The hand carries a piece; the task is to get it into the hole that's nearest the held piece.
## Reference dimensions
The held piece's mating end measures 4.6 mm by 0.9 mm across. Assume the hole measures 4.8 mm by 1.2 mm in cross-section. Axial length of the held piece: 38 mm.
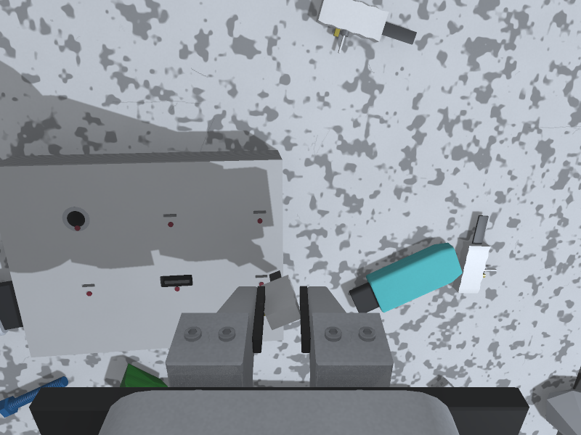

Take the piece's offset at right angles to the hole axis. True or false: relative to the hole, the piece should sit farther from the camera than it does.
True
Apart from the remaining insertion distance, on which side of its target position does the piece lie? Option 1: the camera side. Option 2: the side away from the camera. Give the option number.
1
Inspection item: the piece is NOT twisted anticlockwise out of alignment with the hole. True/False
False
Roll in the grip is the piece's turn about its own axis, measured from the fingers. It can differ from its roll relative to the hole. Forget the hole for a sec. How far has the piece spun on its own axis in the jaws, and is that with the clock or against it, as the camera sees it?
21 degrees against the clock
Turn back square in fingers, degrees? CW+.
+21°
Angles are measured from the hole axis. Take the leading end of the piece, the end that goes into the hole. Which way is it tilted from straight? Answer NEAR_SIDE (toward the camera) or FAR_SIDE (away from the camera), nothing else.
FAR_SIDE
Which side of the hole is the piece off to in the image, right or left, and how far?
Right, 5 mm
